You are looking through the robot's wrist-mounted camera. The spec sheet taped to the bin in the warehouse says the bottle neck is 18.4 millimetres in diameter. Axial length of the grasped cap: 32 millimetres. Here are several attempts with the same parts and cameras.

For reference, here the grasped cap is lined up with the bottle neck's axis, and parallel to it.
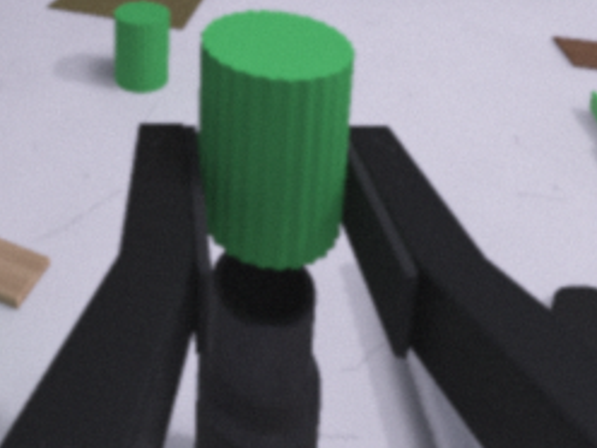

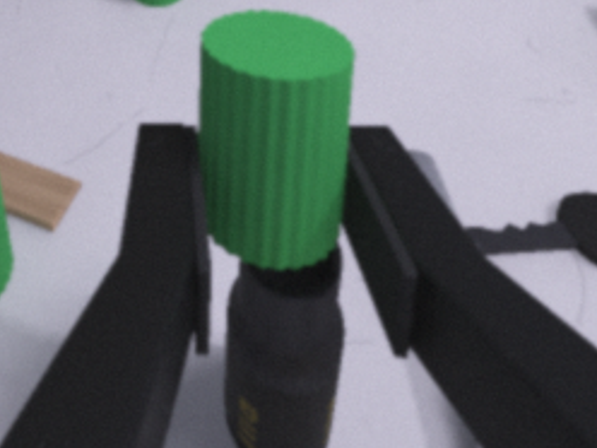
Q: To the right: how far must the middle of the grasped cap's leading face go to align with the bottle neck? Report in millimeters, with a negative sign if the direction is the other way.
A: +4.5
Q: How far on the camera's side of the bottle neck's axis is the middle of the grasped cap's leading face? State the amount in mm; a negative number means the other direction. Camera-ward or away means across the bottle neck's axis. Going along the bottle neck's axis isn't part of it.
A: +2.4

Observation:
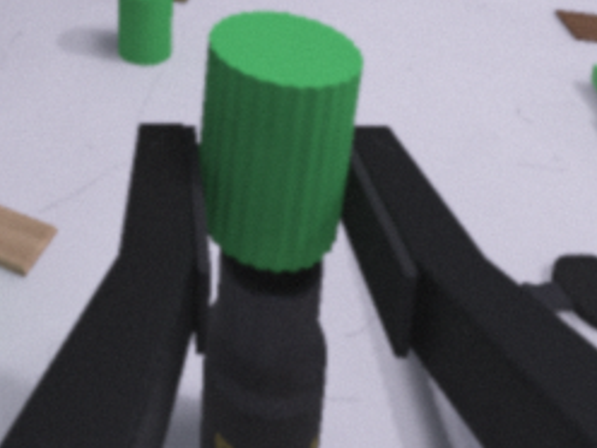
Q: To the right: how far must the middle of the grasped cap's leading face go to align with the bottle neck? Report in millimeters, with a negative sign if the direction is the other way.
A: +1.5
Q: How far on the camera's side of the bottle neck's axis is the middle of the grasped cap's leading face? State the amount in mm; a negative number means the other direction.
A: +1.2

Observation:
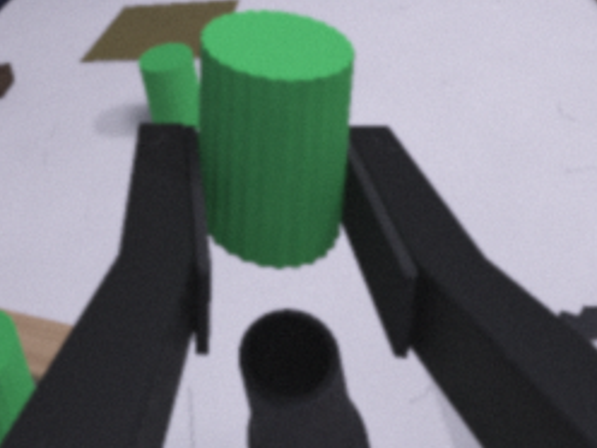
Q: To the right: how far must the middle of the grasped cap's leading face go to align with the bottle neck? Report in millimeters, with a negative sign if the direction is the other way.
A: -1.7
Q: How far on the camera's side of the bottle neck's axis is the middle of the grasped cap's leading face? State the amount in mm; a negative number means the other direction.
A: -0.8
